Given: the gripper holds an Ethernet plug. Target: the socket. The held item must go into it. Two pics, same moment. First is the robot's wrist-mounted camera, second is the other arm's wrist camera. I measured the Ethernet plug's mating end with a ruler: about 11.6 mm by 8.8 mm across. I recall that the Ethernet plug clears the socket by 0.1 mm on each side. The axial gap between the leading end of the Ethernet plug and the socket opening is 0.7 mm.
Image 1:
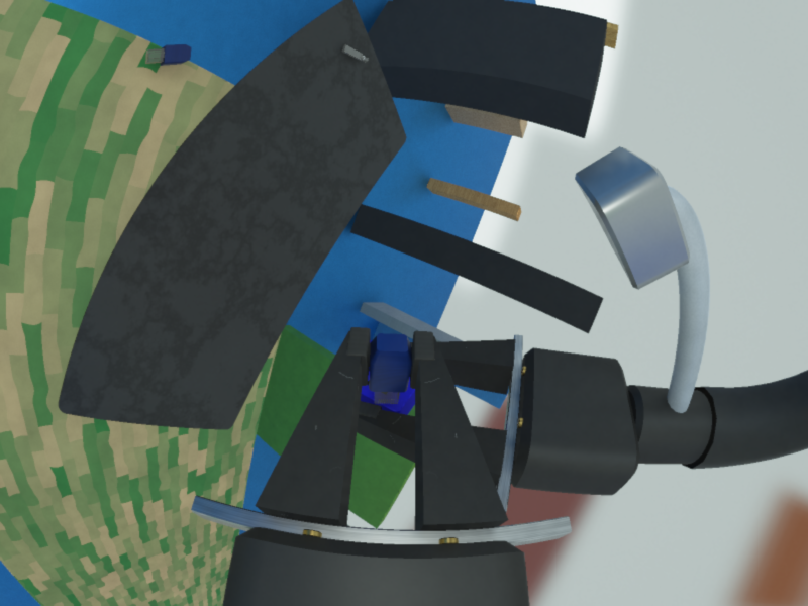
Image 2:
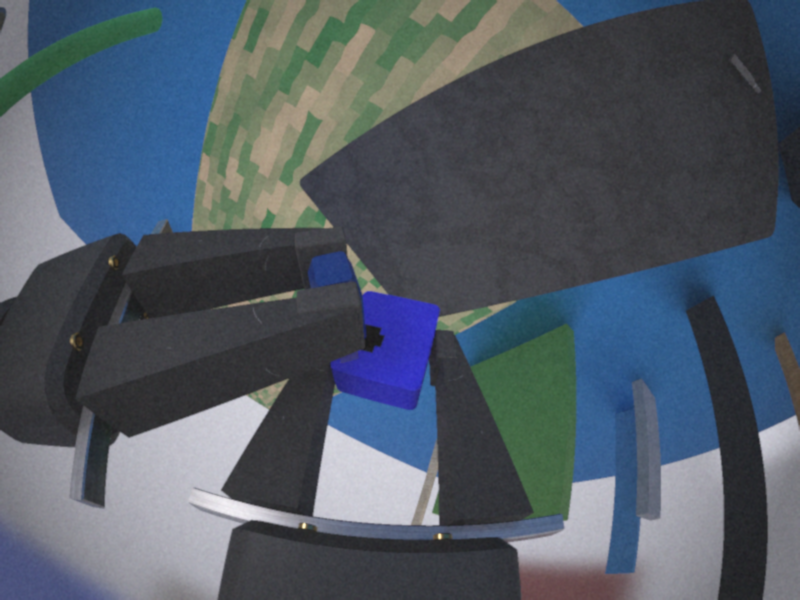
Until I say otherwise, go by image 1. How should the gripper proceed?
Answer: Swing the Ethernet plug's back end 2 degrees to the left, pivoting on its tip. Roll it 34 degrees clockwise, as seen from its back end. Move the Ethernet plug 3.3 mm to the left and 9.1 mm further from the camera. Then push it straight in.
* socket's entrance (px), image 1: (379, 384)
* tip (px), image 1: (385, 398)
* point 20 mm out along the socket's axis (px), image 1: (380, 358)
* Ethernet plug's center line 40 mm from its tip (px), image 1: (392, 343)
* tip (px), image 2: (346, 348)
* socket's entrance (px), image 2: (368, 337)
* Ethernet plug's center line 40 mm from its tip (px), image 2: (331, 269)
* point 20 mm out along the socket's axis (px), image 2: (365, 301)
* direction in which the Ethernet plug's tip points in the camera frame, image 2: [-0.02, 0.65, 0.76]
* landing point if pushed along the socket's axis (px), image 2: (346, 349)
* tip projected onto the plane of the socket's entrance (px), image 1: (385, 399)
